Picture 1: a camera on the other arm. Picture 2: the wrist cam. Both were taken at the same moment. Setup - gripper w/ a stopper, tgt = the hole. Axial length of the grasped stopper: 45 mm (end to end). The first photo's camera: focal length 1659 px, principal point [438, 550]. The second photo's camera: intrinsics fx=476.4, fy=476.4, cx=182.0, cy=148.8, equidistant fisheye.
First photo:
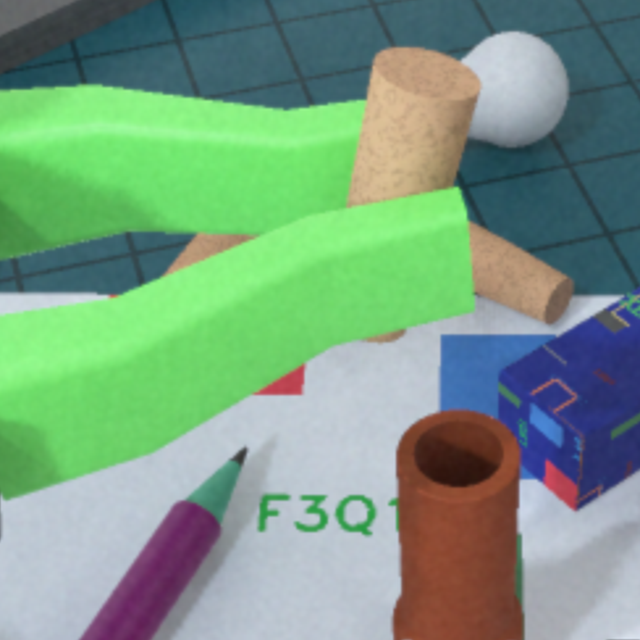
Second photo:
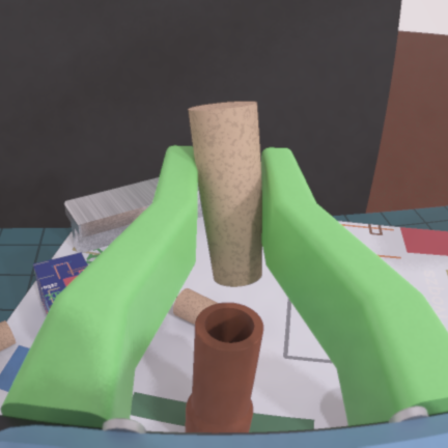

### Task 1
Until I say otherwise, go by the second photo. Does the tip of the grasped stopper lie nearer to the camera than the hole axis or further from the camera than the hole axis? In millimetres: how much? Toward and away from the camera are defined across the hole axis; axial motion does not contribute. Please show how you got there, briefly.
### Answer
The second photo: leading end at [237, 275], hole at [229, 324]
The first photo: leading end at [368, 320], hole at [458, 453]
Let g be the gap along the axis, d the offset away from the second photo's camera, and s the offset to the right in the second photo
s ≈ 0.9 mm
In the second photo it looks 13.2 mm out along the axis: 0.69 g + 0.72 d = 13.2
In the first photo it looks -15.3 mm across the axis (right is positive): 1.0 d + 0.06 s = -15.3
Solving: g = 35.2 mm, d = -15.4 mm
=> nearer, 15.4 mm
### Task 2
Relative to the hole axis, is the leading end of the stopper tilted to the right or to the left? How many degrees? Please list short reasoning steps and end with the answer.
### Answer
Leading end at [237, 275]
30 mm back along its center line: [228, 166]
If it were straight, that would be at [247, 177]
The difference has a component of 20.0 px to the left
At about 4.15 px/mm, that's 20.0 / 4.15 = 4.8 mm
Its upper end leans asin(4.8 / 30) = 9° that way, so its leading end points to the right
=> right, 9 degrees
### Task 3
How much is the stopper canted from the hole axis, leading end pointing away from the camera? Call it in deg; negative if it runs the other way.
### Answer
-14
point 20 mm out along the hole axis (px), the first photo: [458, 376]
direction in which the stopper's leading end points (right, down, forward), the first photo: [-0.23, 0.74, 0.63]
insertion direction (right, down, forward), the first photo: [0.01, 0.63, 0.77]
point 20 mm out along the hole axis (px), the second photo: [234, 280]
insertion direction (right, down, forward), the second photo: [-0.01, 0.90, 0.43]
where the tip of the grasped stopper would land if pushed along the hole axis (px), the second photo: [228, 359]
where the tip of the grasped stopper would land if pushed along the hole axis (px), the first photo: [376, 460]
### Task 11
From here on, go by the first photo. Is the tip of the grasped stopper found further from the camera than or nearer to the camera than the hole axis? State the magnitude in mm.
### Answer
nearer, 1.3 mm
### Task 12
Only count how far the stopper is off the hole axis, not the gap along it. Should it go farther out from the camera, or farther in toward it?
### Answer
Farther out from the camera, 1.3 mm.
